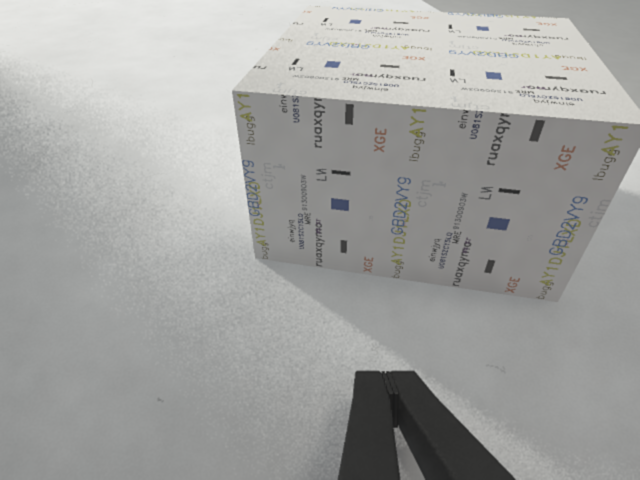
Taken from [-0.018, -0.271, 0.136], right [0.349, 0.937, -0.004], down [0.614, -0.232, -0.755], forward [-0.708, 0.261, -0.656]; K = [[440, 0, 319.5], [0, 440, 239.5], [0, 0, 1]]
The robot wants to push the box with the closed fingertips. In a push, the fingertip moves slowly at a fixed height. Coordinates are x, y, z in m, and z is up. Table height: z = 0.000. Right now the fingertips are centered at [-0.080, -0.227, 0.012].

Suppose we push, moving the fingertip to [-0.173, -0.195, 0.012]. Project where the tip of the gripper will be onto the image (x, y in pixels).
[357, 200]

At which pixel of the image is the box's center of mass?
[416, 134]

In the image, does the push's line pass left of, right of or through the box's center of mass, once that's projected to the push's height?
Left of it

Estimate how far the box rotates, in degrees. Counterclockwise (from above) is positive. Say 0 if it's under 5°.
-13

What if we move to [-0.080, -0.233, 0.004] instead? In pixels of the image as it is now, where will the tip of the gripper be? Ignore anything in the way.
[364, 404]
